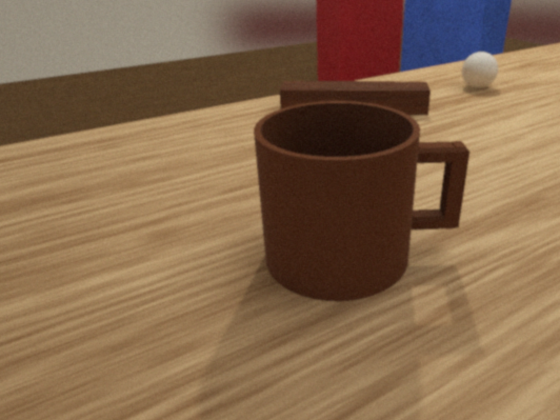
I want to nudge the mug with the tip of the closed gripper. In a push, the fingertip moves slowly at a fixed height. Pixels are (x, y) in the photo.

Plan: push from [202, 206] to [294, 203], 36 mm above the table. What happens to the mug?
It slides along with almost no turn.

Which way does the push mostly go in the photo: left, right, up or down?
right
